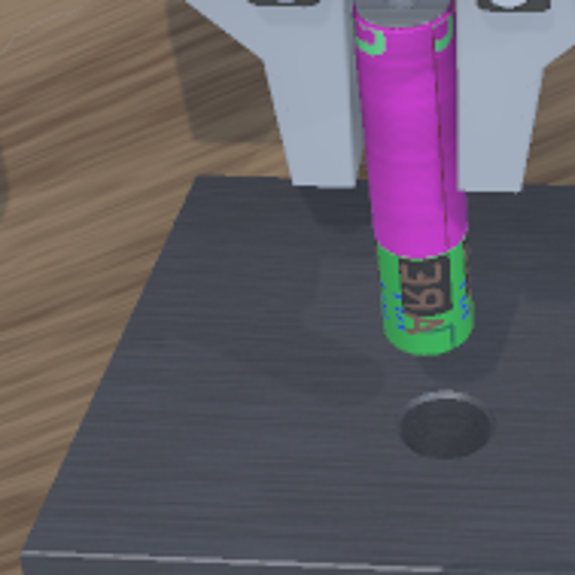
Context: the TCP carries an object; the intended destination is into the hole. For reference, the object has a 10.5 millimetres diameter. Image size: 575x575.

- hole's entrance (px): x=445, y=424
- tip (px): x=428, y=325
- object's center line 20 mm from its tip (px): x=417, y=190
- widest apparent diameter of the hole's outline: 92 px
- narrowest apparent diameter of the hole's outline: 61 px
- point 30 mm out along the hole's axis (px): x=444, y=212
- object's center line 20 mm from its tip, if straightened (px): x=427, y=175
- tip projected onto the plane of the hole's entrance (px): x=430, y=431
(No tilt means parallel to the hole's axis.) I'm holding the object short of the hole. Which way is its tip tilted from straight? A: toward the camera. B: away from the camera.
B
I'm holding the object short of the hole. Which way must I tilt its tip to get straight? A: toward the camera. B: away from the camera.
A
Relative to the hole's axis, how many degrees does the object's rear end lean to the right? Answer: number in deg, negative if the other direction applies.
-3
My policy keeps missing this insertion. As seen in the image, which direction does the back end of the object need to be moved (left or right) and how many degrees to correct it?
Right, 3 degrees
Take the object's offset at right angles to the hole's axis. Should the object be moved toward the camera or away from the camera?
away from the camera
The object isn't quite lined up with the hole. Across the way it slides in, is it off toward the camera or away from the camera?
toward
